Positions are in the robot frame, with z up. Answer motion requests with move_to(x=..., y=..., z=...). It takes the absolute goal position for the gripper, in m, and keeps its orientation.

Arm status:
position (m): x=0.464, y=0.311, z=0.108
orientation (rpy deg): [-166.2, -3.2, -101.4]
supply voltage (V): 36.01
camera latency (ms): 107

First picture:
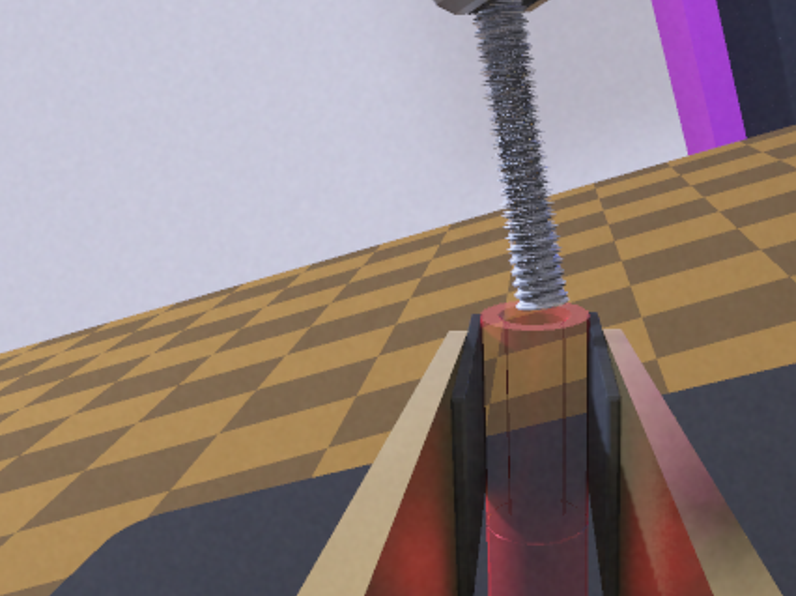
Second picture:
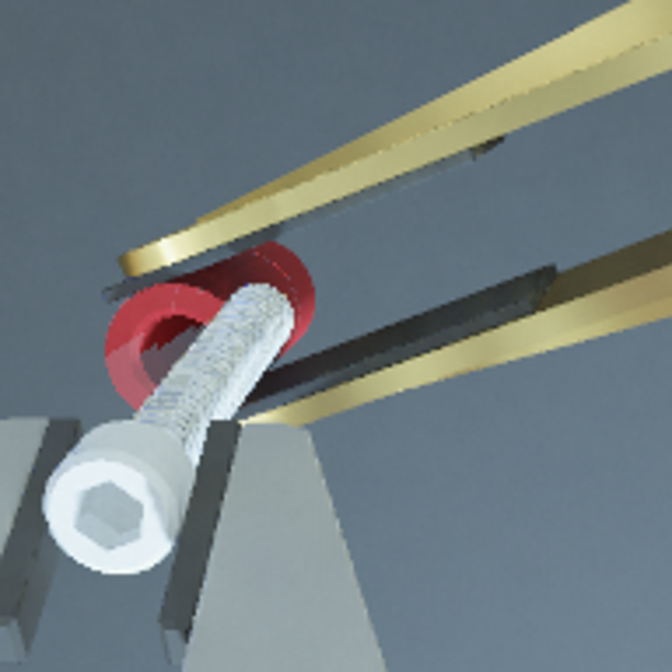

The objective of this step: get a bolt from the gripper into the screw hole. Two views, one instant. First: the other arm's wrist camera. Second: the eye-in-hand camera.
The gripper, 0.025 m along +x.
move_to(x=0.489, y=0.311, z=0.108)
